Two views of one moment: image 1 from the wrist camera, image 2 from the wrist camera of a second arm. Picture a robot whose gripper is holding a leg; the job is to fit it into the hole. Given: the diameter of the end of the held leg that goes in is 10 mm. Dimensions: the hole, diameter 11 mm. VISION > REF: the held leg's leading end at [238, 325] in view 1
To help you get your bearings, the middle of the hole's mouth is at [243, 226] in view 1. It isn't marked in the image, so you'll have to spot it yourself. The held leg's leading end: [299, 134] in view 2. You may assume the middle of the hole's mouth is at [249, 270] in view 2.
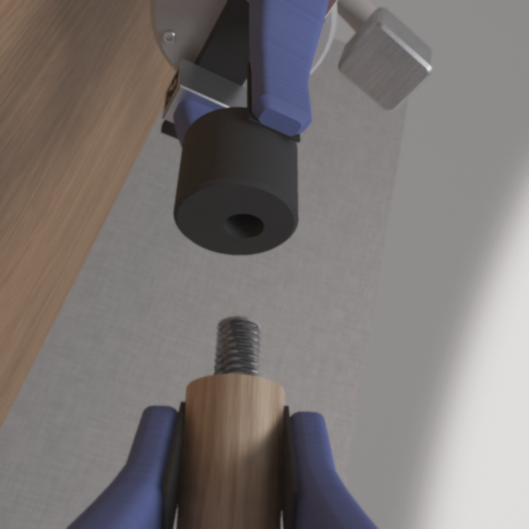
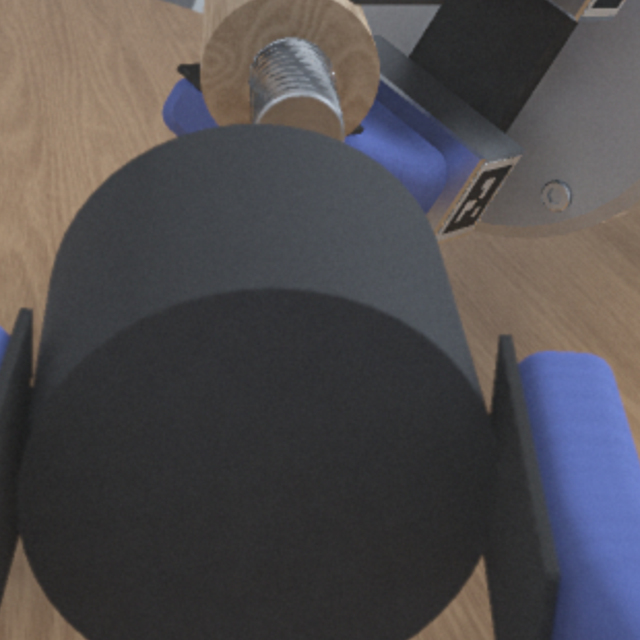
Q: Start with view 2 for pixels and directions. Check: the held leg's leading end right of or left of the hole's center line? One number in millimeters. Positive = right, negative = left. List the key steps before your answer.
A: Tip at [299, 134], hole at [249, 270]
Gap along the axis ≈ 33.2 mm
Pushed straight in, it lands at [324, 305]
Its miss has a component of 71.3 px right
Scale that way ≈ 11.79 px/mm
Offset = 71.3 / 11.79 = 6.0 mm
Final answer: 6.0
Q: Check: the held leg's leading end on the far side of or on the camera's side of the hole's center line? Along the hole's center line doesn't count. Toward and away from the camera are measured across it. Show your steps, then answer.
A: View 2: tip at [299, 134], hole at [249, 270]
View 1: tip at [238, 325], hole at [243, 226]
Let g be the gap along the axis, d the offset away from view 2's camera, and s the offset to the right in view 2
s ≈ 6.0 mm
In view 2 it looks 13.6 mm out along the axis: 0.51 g - 0.86 d + 0.04 s = 13.6
In view 1 it looks 22.3 mm out along the axis: 0.8 g - 0.34 d - 0.49 s = 22.3
Solving: g = 33.4 mm, d = 4.2 mm
Final answer: Far side
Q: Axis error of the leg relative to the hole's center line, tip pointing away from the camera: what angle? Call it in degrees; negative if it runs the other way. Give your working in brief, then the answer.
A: Tip at [299, 134]
30 mm back along its center line: [283, 28]
If it were straight, that would be at [283, 28]
The difference has a component of 0.0 px towards the camera
At about 7.49 px/mm, that's 0.0 / 7.49 = 0.0 mm
Its back end leans asin(0.0 / 30) = 0° that way
Final answer: 0
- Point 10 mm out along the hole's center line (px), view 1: [242, 257]
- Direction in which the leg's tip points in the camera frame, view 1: [0.02, -0.84, 0.54]
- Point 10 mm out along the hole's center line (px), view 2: [245, 212]
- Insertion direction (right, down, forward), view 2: [0.09, 0.32, -0.94]
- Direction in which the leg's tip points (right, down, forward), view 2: [0.09, 0.32, -0.94]
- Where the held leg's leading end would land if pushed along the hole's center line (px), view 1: [244, 209]
